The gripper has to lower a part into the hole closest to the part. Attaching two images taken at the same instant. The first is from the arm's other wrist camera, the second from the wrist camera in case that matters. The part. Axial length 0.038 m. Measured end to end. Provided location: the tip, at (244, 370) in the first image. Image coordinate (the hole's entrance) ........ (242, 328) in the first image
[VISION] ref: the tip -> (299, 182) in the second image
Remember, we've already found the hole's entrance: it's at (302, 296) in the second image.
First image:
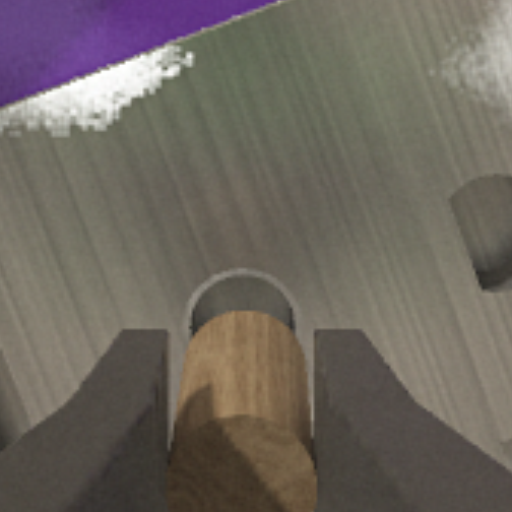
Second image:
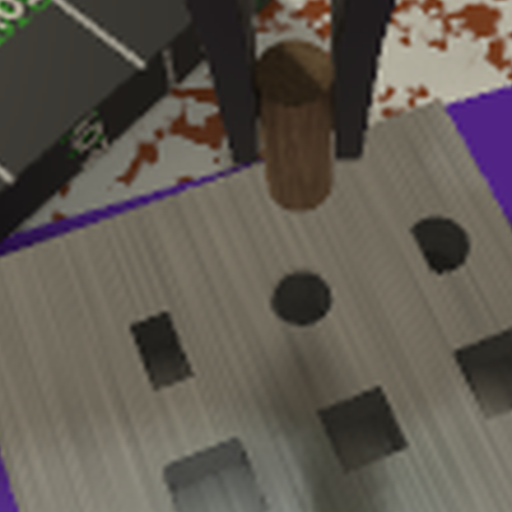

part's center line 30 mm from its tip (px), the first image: (242, 458)
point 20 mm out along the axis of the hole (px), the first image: (242, 358)
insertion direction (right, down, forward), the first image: [0.00, -0.15, 0.99]
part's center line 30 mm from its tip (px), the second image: (295, 100)
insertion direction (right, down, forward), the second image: [0.00, 0.45, 0.89]
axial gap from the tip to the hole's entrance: 44.4 mm
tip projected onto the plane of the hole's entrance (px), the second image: (302, 283)
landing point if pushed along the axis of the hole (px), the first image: (244, 303)
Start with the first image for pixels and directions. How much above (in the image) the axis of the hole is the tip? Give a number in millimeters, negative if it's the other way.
3.1
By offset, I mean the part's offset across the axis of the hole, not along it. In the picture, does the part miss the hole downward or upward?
It misses upward in the picture.
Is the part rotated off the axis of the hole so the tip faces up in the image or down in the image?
up
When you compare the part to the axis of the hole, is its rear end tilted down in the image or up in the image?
down
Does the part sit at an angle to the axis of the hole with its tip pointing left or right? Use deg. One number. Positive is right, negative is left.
1
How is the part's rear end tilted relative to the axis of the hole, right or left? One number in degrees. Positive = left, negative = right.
1
